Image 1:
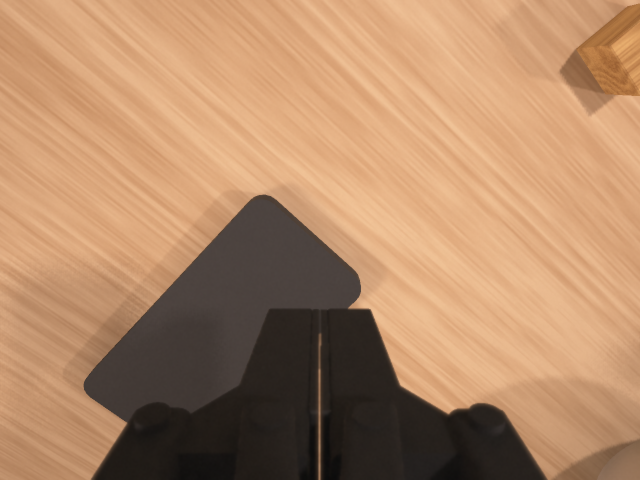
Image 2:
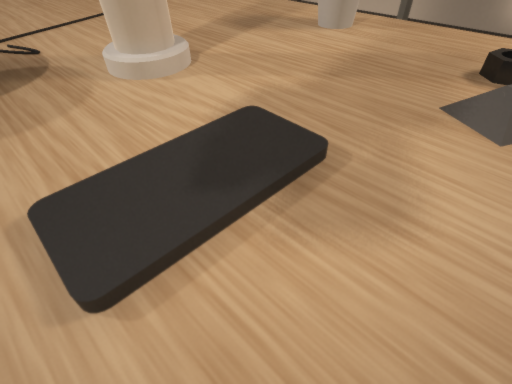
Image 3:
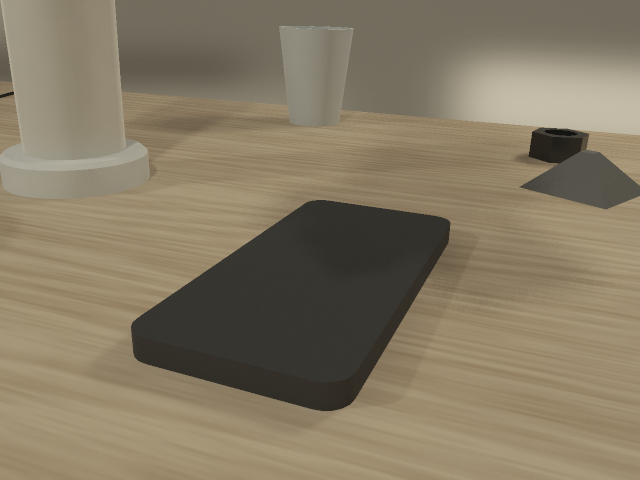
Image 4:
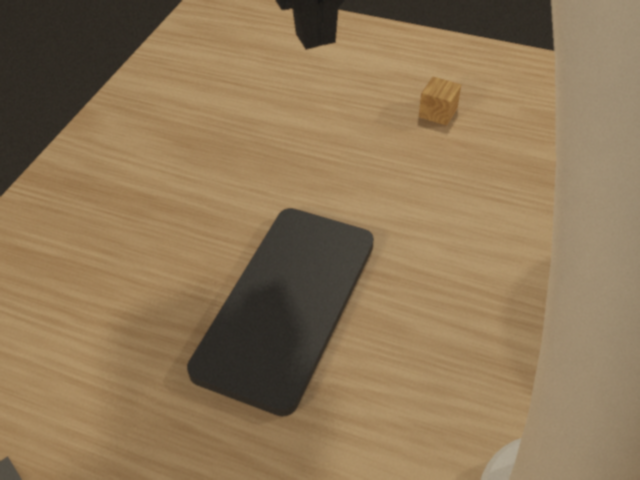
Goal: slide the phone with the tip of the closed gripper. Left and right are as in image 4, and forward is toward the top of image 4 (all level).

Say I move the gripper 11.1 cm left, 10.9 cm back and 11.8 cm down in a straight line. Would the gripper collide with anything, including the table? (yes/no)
no
